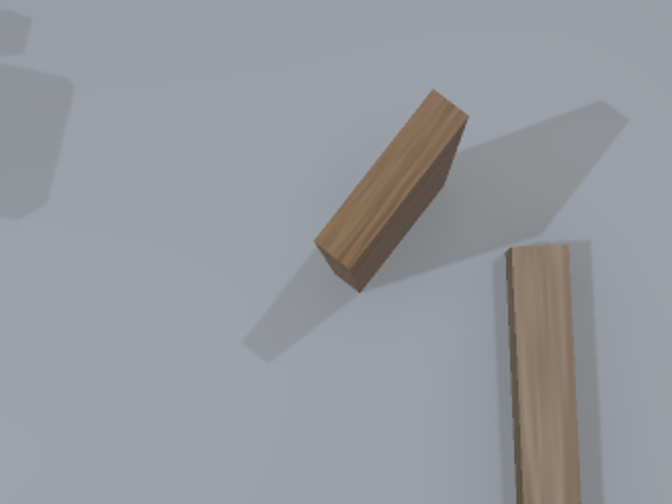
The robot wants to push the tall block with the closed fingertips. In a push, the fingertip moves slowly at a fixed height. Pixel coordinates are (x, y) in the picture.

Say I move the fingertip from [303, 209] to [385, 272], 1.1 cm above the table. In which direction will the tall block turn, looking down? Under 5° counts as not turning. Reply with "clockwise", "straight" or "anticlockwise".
anticlockwise
